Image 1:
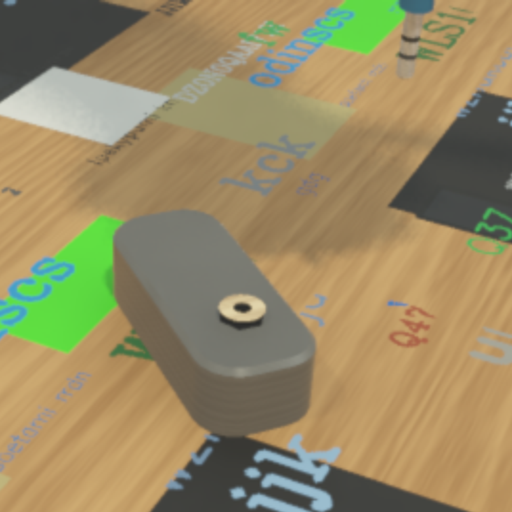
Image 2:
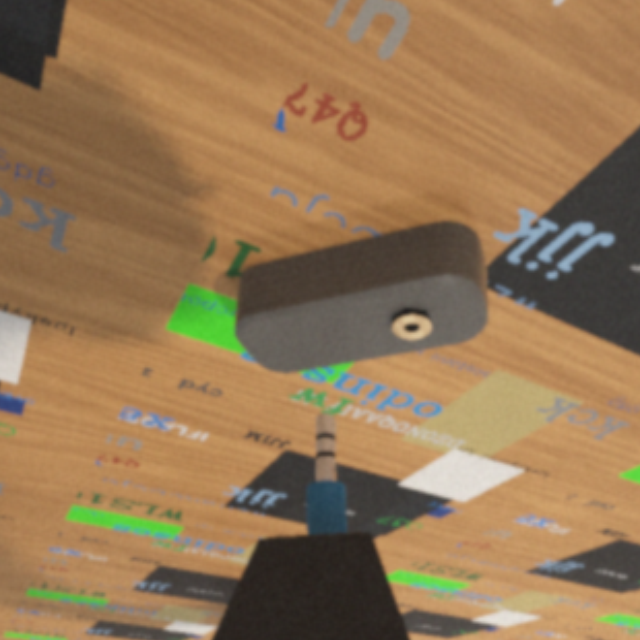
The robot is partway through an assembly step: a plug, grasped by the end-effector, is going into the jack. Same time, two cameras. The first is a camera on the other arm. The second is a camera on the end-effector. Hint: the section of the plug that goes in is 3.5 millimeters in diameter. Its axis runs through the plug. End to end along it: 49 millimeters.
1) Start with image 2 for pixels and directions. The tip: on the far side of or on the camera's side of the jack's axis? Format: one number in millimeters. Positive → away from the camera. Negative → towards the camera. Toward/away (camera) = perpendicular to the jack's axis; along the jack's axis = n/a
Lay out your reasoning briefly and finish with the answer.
Image 2: tip at (325, 416), jack at (411, 327)
Image 1: tip at (404, 76), jack at (242, 307)
Let g be the gap along the axis, d the offset away from image 2's camera, and s the offset to the right in image 2
s ≈ -17.4 mm
In image 2 it looks 15.0 mm out along the axis: 0.81 g + 0.58 d + 0.04 s = 15.0
In image 1 it looks 28.6 mm across the axis (right is positive): -0.99 d + 0.13 s = 28.6
Solving: g = 41.7 mm, d = -31.2 mm
Answer: -31.2
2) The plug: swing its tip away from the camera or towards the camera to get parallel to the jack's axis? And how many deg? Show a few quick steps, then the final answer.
If it were straight, the plug would be seen about 61° from end-on
It's seen about 61° from end-on
Its rear end leans 61 - 61 = 0°
Answer: 0°
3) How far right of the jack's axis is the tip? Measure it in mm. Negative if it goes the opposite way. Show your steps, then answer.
Tip at (325, 416), jack at (411, 327)
Gap along the axis ≈ 41.7 mm
Pushed straight in, it lands at (334, 230)
Its miss has a component of 79.2 px left
Scale that way ≈ 4.56 px/mm
Offset = 79.2 / 4.56 = 17.4 mm
Answer: -17.4
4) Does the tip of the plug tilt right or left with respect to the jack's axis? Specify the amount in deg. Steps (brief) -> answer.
Tip at (325, 416)
20 mm back along its center line: (326, 520)
If it were straight, that would be at (319, 520)
The difference has a component of 6.8 px right
At about 5.87 px/mm, that's 6.8 / 5.87 = 1.2 mm
Its rear end leans asin(1.2 / 20) = 3° that way, so its tip points left
Answer: Left, 3°
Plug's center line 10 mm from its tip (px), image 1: (412, 26)
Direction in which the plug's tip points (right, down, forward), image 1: [-0.07, 0.71, 0.70]
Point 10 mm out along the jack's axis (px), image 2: (411, 363)
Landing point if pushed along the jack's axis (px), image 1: (377, 261)
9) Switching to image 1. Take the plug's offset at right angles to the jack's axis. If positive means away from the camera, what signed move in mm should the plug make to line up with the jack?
-23.0 mm
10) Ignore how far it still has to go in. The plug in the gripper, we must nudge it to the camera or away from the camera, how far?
To the camera, 23.0 mm.
